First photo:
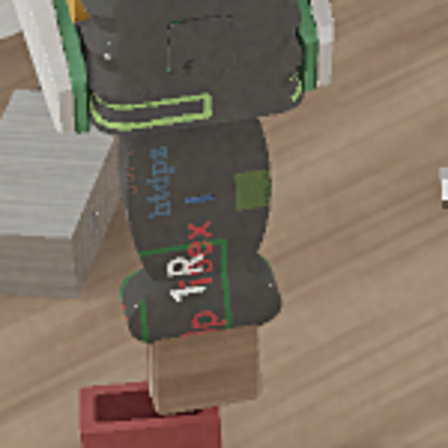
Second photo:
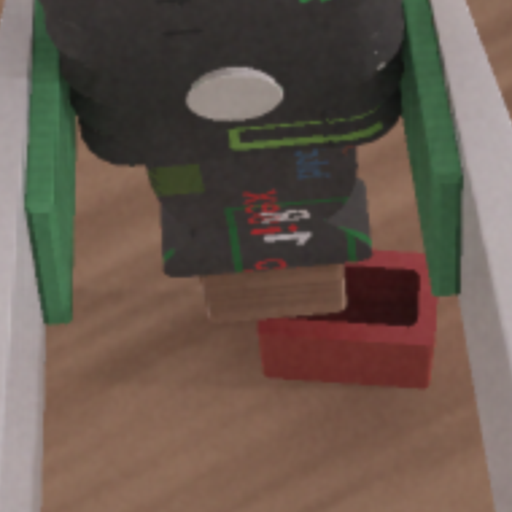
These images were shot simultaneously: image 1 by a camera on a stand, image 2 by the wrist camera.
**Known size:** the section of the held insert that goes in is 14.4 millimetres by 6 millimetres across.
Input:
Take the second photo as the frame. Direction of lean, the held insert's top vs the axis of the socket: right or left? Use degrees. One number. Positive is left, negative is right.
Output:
1.5
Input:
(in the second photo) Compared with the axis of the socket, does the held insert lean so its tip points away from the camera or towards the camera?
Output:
Towards
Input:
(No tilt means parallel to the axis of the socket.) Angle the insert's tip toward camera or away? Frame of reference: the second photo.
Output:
away
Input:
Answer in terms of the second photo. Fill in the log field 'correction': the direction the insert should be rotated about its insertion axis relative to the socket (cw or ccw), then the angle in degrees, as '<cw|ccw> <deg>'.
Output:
cw 8.8
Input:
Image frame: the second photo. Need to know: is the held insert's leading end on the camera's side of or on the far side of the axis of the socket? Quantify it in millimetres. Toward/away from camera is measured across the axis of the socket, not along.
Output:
Far side, 0.4 mm
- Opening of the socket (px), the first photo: [149, 404]
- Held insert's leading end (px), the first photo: [205, 393]
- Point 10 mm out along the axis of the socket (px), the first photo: [142, 344]
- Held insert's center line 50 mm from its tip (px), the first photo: [190, 90]
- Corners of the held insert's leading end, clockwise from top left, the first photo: [150, 388], [250, 371], [259, 398], [158, 415]
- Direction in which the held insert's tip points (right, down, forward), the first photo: [-0.02, 0.81, 0.59]
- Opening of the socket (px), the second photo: [348, 293]
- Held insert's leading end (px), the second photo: [275, 292]
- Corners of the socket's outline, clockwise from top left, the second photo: [280, 260], [420, 269], [417, 327], [275, 317]
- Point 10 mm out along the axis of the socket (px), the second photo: [348, 261]
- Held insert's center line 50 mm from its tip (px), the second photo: [238, 64]
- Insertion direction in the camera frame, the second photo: [0.04, 0.43, 0.90]
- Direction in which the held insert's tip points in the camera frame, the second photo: [0.07, 0.48, 0.87]
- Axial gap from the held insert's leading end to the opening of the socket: 0.5 mm
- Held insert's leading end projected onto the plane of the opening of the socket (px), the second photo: [276, 293]
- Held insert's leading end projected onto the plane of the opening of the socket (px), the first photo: [205, 396]
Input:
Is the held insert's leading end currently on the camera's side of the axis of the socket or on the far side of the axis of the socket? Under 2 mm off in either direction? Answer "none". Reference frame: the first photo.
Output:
none
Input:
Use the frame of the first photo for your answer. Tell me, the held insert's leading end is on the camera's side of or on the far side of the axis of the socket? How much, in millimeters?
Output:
Far side, 0.3 mm
